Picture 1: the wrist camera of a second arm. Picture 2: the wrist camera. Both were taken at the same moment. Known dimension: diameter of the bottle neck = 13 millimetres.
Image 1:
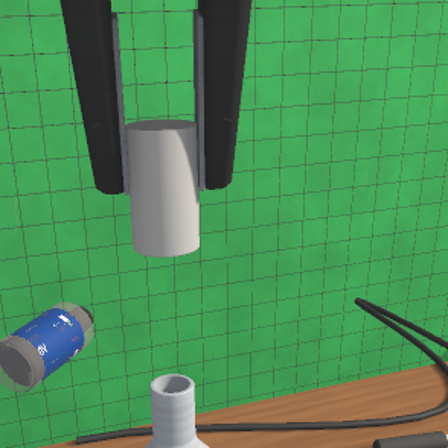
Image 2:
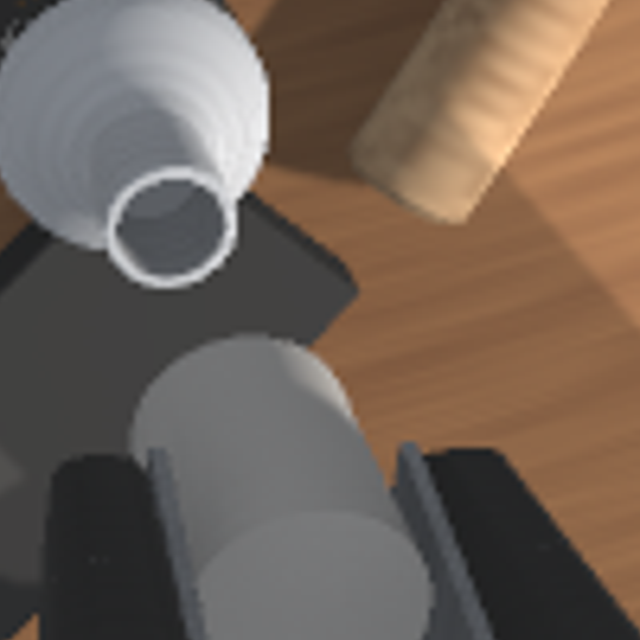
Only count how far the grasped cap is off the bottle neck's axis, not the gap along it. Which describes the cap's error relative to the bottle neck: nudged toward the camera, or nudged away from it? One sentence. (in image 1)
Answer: It's nudged toward the camera.
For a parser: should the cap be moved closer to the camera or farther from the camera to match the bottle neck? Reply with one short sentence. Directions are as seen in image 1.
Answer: It should be moved farther from the camera.
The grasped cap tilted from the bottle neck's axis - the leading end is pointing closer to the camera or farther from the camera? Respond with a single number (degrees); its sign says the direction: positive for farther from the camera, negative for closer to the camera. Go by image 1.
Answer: 0
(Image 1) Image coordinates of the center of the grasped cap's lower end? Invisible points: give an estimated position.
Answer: [166, 247]
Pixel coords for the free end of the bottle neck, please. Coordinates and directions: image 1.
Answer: [172, 384]
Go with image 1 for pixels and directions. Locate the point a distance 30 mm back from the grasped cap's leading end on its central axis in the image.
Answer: [161, 130]
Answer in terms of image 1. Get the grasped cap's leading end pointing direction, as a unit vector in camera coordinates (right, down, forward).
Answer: [0.02, 0.89, 0.46]
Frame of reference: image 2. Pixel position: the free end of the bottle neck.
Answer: [171, 228]
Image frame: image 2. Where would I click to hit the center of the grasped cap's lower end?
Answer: [239, 429]
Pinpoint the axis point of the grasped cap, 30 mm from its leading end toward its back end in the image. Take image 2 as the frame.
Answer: [304, 607]
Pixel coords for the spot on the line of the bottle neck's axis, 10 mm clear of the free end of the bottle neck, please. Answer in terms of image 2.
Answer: [185, 266]
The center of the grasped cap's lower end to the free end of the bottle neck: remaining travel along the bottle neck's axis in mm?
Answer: 42.6 mm
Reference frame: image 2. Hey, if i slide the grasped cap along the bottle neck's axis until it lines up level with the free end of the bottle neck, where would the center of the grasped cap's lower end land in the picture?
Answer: [170, 243]
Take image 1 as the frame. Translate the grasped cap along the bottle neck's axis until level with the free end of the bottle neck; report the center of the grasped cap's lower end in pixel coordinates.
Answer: [172, 386]
